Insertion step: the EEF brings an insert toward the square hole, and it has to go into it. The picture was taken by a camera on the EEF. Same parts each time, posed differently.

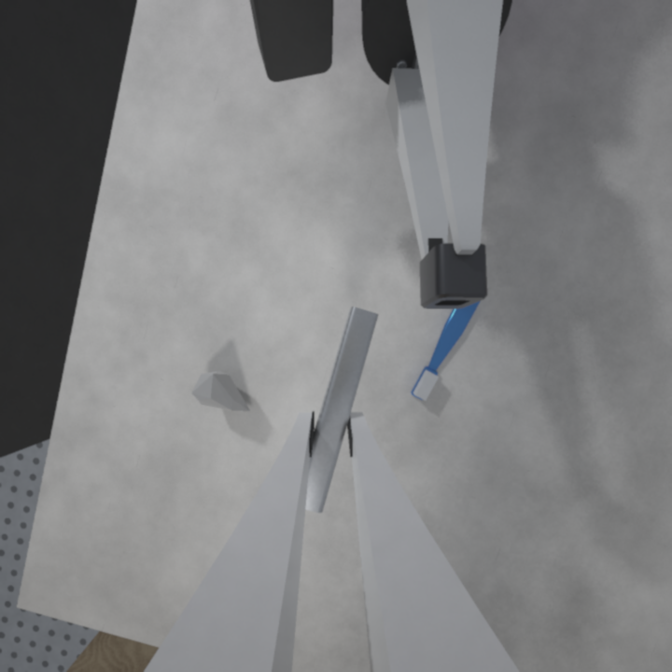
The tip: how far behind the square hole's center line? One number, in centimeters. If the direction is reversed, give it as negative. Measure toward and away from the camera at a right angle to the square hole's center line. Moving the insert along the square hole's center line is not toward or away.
-1.0

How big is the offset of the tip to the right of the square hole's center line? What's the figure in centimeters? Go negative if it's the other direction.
-3.2

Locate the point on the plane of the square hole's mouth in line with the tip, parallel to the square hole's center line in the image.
[363, 301]

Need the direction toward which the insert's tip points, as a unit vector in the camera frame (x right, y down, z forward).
[0.28, -0.96, 0.07]

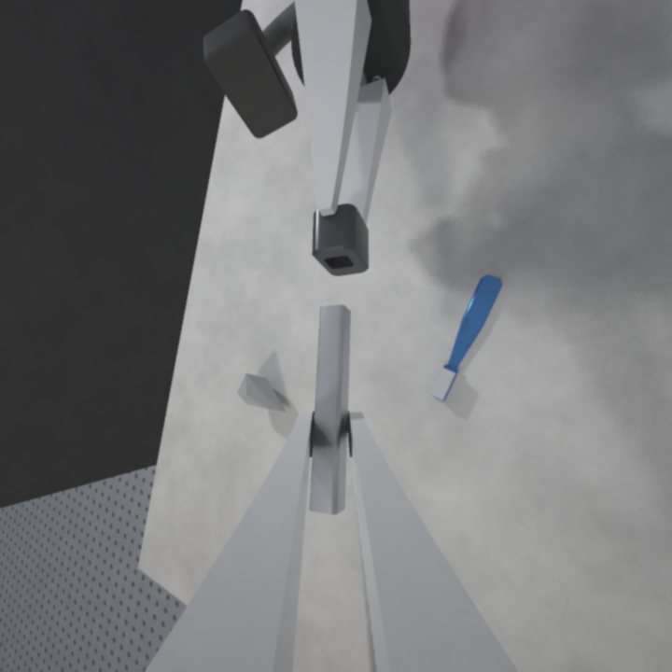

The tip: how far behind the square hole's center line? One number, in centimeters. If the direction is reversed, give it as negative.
-0.4

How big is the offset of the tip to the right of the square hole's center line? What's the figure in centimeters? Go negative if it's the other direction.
-0.1

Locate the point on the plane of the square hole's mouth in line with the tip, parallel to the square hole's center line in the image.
[336, 258]

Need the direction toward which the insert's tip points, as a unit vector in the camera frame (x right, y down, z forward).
[0.04, -0.97, 0.24]

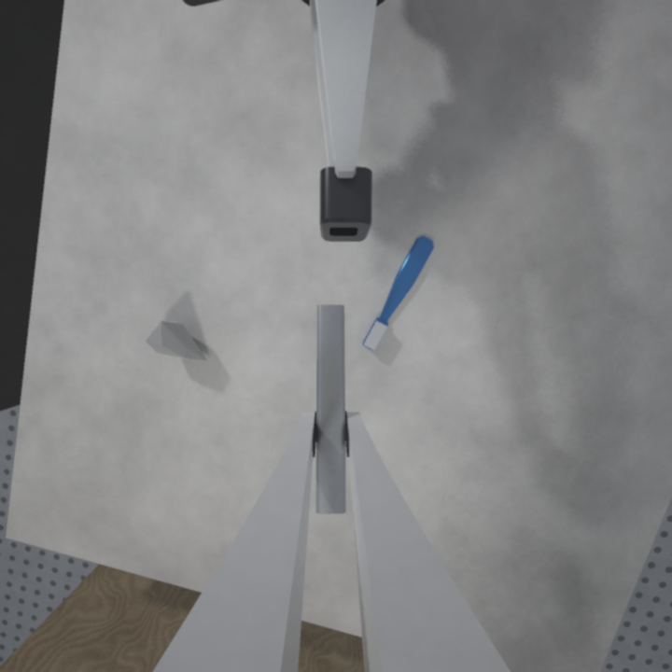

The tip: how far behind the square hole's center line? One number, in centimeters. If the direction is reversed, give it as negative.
-0.1

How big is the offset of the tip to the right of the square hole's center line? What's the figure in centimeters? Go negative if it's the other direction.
-0.5

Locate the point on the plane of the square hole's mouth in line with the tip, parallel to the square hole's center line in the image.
[331, 230]

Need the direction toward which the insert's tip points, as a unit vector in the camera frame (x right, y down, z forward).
[0.00, -0.99, 0.14]

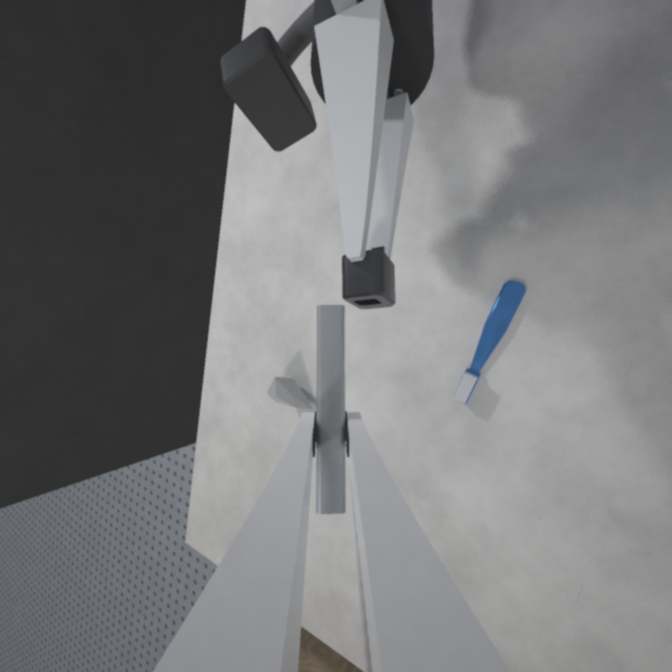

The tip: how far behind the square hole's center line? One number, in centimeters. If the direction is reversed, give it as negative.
-2.0

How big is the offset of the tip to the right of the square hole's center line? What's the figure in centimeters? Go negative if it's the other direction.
-1.5

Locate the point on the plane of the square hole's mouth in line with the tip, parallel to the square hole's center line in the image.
[330, 290]

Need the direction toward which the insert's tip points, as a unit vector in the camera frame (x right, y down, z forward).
[0.00, -0.99, 0.14]

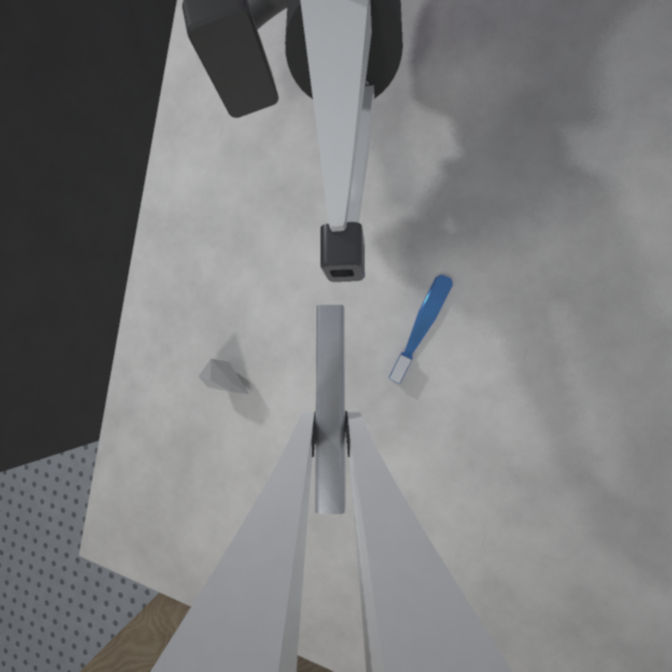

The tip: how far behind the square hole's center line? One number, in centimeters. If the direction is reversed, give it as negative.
-2.4

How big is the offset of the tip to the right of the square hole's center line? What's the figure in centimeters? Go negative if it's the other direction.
-0.5

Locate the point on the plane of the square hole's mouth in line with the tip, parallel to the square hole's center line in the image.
[330, 253]

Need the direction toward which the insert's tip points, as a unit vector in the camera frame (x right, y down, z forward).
[0.00, -0.99, 0.14]

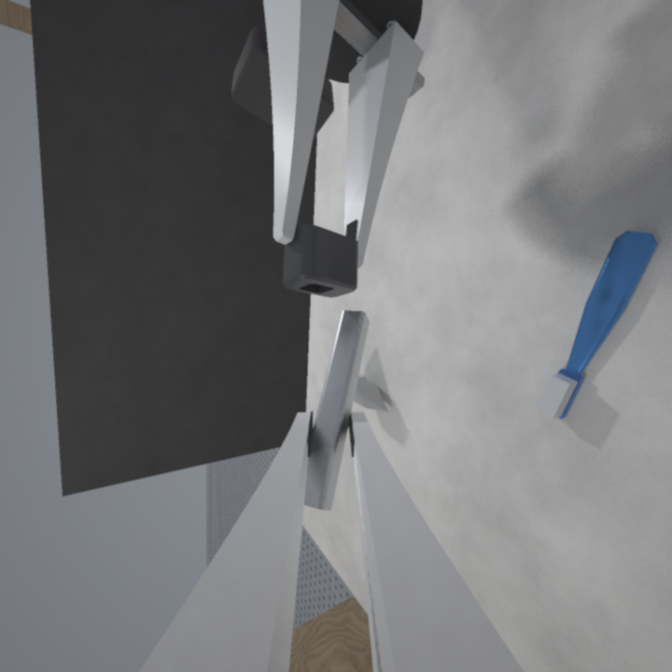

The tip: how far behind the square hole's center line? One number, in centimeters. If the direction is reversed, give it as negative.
1.4

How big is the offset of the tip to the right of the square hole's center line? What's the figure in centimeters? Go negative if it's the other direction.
1.6

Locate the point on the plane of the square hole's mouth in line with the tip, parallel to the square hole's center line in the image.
[356, 298]

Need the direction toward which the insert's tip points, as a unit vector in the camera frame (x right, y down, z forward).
[0.22, -0.89, 0.40]

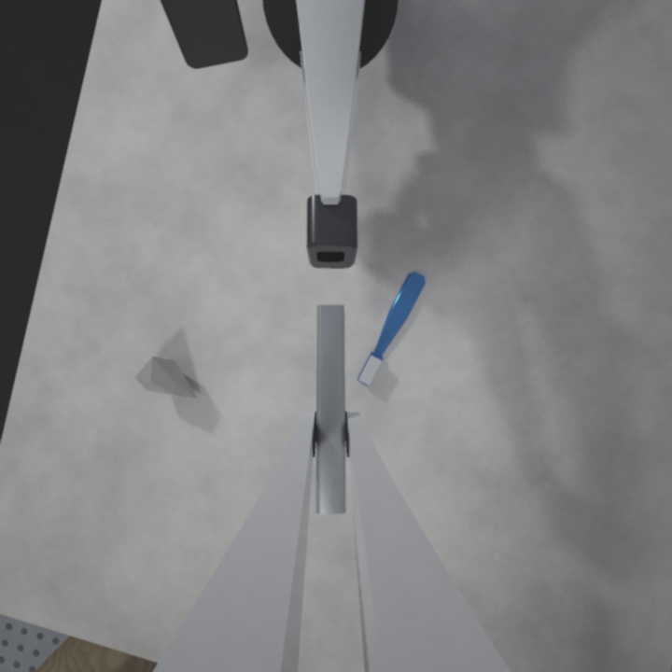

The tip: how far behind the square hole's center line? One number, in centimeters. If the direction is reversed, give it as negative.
0.0

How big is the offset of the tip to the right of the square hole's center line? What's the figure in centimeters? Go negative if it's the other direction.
0.0

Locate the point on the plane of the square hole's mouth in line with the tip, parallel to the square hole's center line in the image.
[330, 256]

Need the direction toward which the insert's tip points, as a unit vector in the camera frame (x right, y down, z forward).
[0.00, -0.99, 0.14]

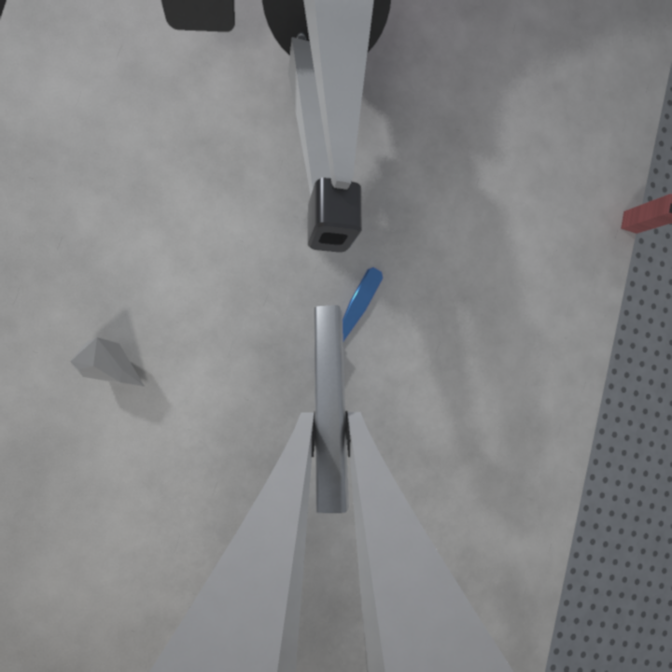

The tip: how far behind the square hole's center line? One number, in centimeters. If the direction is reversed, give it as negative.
0.0

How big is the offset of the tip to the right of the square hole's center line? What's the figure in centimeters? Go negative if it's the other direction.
-0.2

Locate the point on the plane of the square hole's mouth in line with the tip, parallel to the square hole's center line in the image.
[328, 239]

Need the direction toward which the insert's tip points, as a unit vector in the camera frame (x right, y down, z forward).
[-0.03, -0.96, 0.28]
